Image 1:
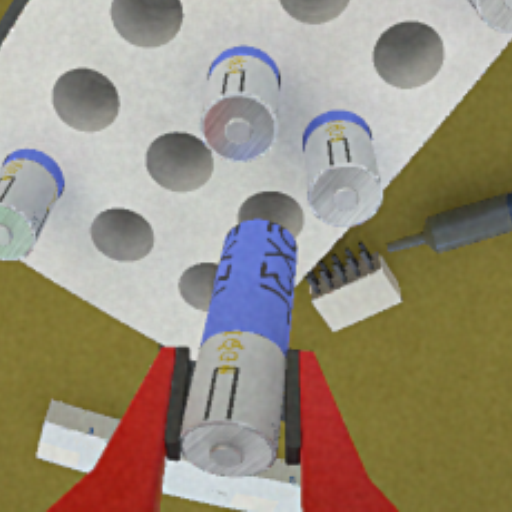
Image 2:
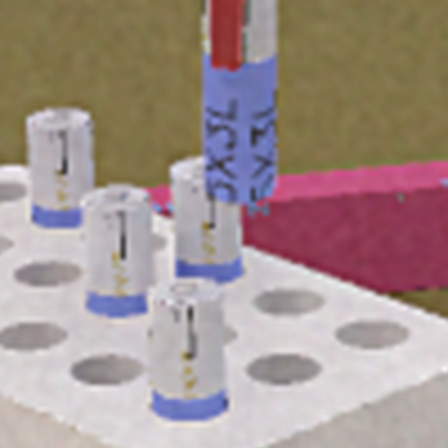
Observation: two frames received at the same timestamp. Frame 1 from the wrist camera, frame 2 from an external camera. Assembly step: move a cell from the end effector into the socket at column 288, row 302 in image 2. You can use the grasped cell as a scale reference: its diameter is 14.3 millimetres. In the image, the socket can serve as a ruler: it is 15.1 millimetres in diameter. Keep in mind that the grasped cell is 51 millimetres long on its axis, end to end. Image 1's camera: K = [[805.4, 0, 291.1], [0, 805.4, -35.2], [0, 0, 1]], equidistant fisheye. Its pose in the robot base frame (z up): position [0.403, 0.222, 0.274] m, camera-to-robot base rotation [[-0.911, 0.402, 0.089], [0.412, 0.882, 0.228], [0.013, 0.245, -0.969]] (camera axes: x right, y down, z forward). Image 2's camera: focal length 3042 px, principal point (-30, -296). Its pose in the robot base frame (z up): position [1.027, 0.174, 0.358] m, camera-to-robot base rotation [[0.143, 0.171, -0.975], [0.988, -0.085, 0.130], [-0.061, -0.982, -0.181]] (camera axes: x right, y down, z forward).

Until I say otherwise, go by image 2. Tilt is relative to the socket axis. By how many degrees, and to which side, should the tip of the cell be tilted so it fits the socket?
2.7° to the right
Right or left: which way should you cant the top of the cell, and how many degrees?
Left, 2.7 degrees
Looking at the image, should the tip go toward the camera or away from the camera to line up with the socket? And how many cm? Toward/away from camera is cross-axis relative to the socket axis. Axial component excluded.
Toward, 0.03 cm
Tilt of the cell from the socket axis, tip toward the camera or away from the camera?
Away
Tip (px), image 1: (260, 247)
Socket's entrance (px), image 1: (270, 219)
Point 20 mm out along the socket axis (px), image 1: (269, 271)
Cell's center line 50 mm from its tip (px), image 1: (227, 451)
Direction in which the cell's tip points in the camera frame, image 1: [0.07, -0.31, 0.95]
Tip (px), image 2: (239, 190)
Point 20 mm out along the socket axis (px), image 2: (284, 210)
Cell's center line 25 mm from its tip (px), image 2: (239, 77)
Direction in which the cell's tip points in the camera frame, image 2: [0.02, 0.96, 0.27]
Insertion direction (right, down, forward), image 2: [0.06, 0.98, 0.18]
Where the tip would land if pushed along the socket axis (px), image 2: (244, 302)
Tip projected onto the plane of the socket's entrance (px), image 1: (263, 185)
